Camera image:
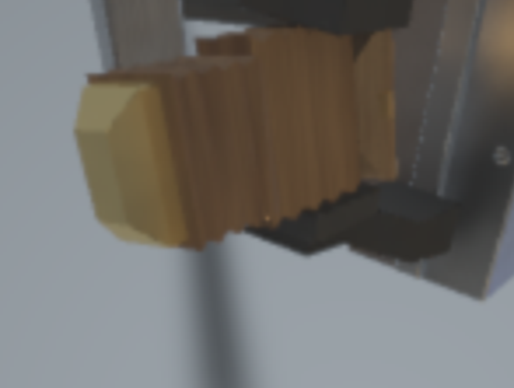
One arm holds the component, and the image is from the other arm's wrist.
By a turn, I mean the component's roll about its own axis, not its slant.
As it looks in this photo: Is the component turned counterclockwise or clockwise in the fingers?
Counterclockwise
